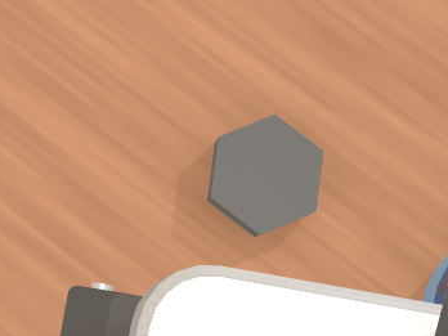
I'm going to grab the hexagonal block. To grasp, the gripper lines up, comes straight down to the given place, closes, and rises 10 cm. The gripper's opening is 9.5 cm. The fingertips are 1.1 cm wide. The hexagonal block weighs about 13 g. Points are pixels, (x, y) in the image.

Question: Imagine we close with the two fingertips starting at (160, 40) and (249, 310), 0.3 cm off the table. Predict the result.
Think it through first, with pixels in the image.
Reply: Way in: clear.
The fingers overlap it by 1.1 cm from their tips.
They meet a corner or a slope.
That's too steep for friction to hold.
Answer: It slips out as the fingers close.
